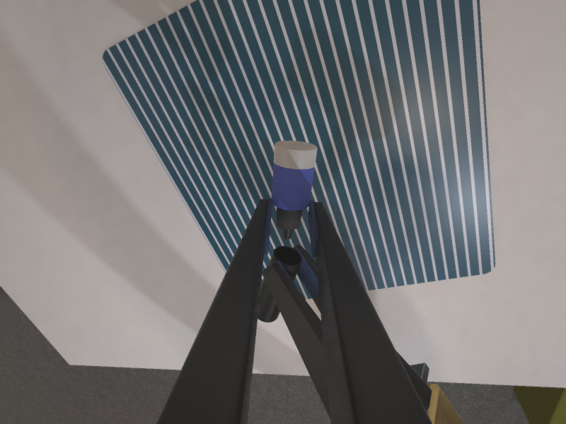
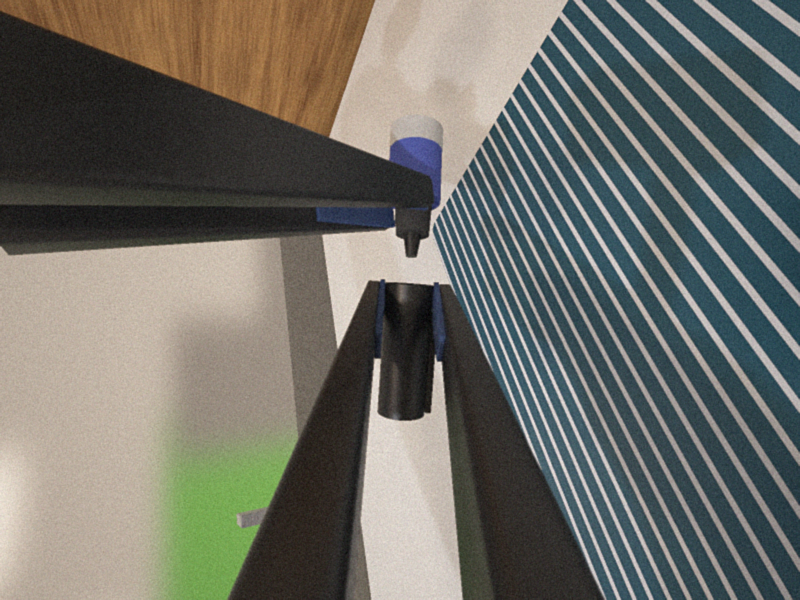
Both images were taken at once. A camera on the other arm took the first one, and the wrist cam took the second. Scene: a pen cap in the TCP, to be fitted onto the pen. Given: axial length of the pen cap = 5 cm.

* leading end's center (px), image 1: (288, 255)
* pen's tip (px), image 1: (286, 237)
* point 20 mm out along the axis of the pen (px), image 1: (283, 266)
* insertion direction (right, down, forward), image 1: [0.08, -0.91, -0.40]
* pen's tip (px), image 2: (411, 256)
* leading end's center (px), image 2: (409, 283)
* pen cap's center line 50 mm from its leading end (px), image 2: (400, 411)
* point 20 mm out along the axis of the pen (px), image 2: (409, 306)
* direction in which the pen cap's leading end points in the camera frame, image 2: [0.07, -1.00, -0.07]
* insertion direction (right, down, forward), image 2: [0.05, -0.98, 0.18]
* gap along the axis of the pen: 11 mm
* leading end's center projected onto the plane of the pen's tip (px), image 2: (411, 254)
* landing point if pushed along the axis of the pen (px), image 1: (289, 239)
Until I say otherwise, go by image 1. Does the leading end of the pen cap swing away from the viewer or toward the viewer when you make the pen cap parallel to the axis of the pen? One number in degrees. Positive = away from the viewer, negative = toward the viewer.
6
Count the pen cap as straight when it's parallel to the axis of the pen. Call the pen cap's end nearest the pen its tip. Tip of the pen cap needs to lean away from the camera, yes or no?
Yes
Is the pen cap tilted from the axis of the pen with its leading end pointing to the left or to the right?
right
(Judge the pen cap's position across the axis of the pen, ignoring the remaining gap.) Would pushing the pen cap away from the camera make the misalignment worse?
No
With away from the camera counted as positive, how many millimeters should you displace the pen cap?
1 mm
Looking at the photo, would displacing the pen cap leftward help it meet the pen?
Yes
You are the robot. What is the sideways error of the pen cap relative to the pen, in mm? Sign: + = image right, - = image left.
+2 mm
